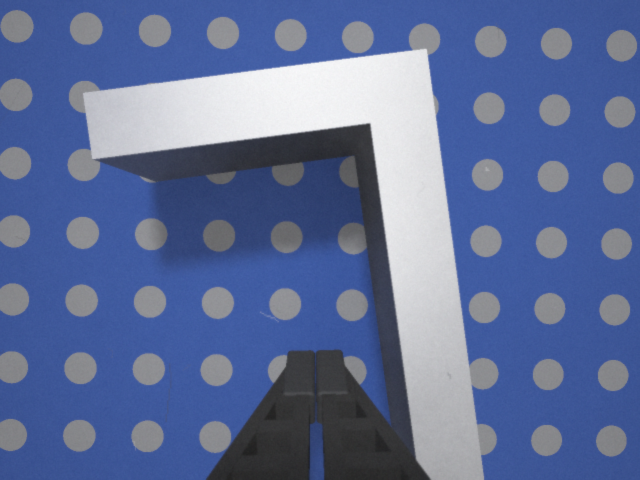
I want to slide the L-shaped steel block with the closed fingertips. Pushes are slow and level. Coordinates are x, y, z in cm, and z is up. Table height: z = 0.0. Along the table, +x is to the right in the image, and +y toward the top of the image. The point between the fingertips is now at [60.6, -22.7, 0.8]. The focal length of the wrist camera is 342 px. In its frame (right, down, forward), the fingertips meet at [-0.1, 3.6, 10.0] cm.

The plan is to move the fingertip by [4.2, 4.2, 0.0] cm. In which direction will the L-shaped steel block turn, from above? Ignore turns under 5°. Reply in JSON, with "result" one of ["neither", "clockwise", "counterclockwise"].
{"result": "counterclockwise"}

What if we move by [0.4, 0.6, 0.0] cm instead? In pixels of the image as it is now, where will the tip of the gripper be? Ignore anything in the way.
[330, 340]

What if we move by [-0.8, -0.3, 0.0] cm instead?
[289, 371]
